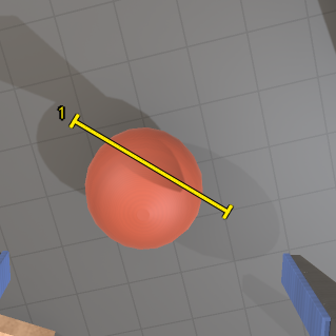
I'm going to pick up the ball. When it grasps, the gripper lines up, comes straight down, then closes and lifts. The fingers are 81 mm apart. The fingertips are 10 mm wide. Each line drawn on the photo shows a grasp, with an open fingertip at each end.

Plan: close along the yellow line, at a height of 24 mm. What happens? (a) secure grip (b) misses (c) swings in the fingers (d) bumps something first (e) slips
a
